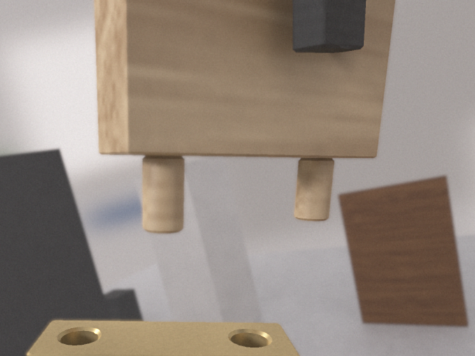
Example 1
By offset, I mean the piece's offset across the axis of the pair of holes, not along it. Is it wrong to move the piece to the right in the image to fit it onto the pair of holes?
Yes
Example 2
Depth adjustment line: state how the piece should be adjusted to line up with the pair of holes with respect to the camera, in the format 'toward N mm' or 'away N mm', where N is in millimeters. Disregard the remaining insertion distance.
toward 1.9 mm
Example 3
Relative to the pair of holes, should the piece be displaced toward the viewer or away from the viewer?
Toward the viewer
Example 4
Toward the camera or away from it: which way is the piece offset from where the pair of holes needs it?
Away
